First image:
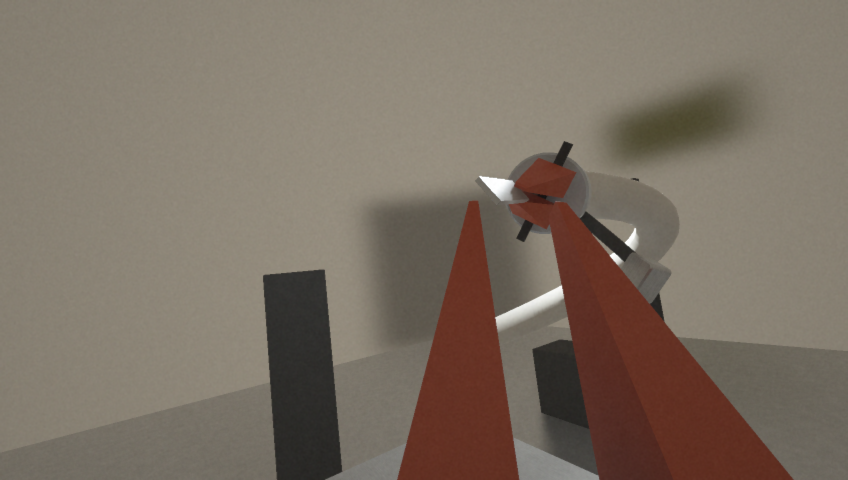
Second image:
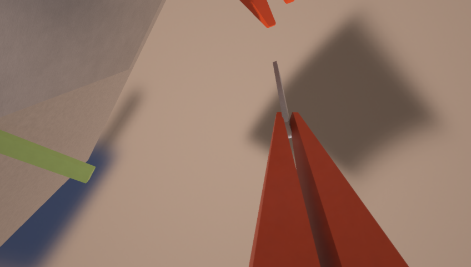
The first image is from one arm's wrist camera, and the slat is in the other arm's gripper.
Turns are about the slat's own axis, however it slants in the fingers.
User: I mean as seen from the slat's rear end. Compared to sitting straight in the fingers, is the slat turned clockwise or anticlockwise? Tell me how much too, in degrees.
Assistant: Anticlockwise, 22 degrees
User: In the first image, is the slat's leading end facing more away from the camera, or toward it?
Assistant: Toward
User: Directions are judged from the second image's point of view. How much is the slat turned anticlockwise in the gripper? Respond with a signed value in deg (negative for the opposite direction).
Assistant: 22
